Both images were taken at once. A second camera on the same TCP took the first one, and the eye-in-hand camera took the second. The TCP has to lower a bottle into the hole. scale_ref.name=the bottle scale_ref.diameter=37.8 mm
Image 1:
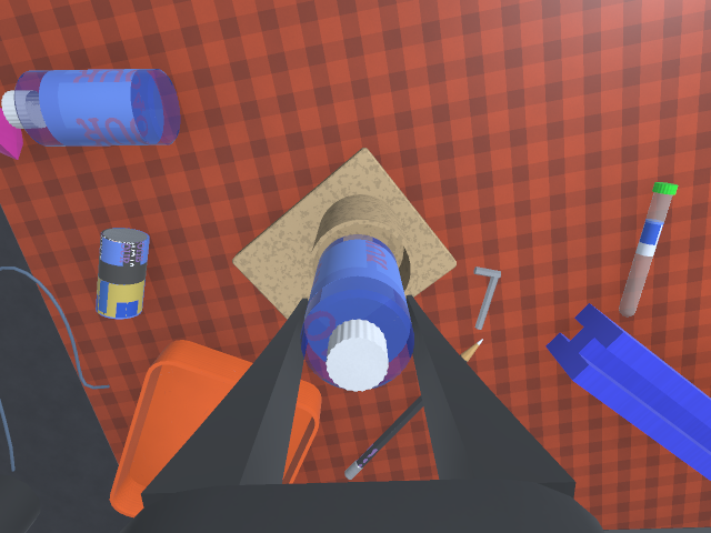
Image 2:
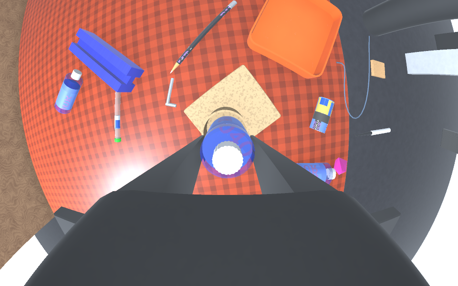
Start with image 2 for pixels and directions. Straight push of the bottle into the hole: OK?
Yes. It's lined up and straight, so guide it straight in.
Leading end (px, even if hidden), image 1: (357, 271)
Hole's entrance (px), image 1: (361, 271)
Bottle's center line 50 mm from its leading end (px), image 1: (357, 319)
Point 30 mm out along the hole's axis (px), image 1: (362, 297)
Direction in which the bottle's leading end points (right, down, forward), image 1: [0.01, -0.34, 0.94]
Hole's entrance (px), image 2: (225, 133)
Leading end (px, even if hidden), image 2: (226, 133)
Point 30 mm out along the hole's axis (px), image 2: (224, 140)
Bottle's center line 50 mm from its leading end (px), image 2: (227, 146)
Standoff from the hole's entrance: 0.3 mm
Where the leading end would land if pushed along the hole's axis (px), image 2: (226, 133)
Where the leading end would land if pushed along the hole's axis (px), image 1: (357, 271)
